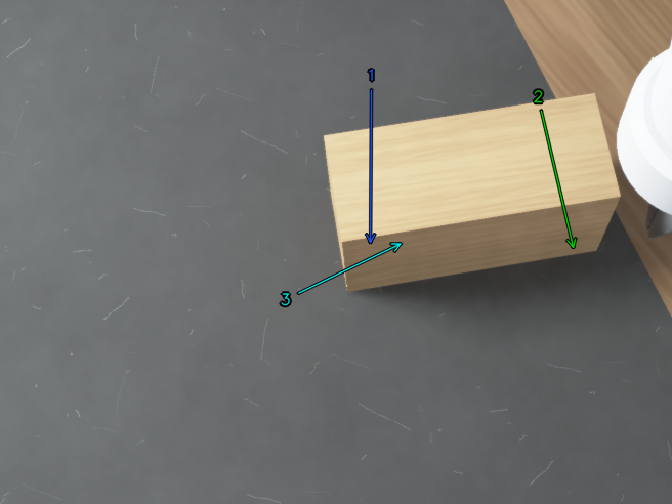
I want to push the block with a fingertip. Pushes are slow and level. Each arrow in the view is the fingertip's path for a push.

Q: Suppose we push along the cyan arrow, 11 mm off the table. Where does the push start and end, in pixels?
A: From (298, 293) to (400, 243)

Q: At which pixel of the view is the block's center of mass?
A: (466, 196)

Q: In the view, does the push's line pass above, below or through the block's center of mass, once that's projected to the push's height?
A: Through it

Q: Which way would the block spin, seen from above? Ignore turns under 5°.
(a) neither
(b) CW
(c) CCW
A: a
